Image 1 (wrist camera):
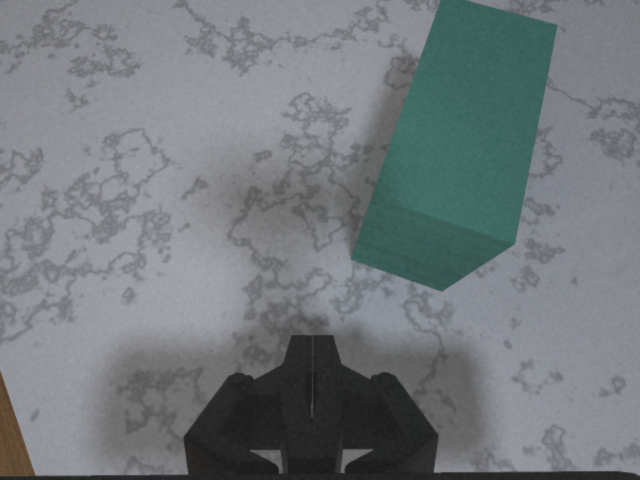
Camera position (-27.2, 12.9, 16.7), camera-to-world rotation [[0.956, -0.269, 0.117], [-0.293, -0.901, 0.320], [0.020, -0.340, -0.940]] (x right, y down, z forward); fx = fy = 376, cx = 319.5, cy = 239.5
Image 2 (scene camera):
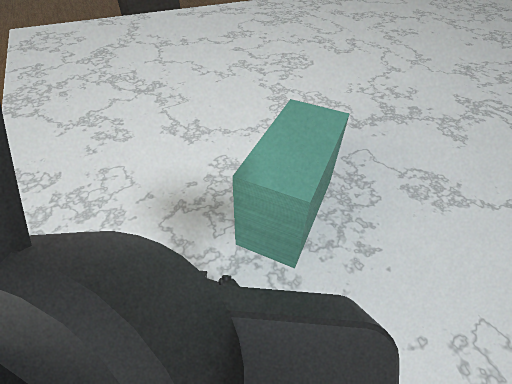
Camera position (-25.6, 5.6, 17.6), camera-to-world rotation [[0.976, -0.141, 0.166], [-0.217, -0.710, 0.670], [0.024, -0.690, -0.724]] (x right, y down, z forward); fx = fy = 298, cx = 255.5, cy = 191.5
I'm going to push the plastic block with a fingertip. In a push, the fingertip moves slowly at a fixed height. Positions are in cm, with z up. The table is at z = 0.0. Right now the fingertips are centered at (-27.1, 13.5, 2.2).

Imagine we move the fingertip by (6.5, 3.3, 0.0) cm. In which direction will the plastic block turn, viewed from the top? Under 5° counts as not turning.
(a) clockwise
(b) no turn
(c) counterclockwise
c
